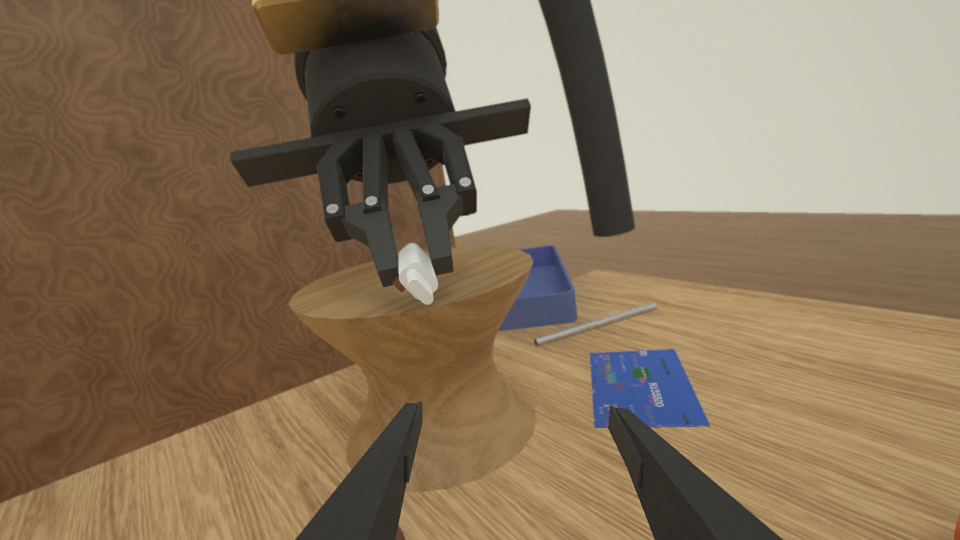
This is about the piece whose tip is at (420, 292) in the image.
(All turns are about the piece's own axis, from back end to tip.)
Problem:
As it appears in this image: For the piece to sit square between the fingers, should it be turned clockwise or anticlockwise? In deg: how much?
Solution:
29° clockwise
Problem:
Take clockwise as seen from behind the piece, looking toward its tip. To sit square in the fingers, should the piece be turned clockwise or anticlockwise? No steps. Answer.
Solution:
anticlockwise
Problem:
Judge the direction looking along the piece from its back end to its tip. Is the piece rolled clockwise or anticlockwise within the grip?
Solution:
clockwise
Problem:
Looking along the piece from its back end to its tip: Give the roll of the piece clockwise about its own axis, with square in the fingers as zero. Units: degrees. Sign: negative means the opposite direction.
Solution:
29
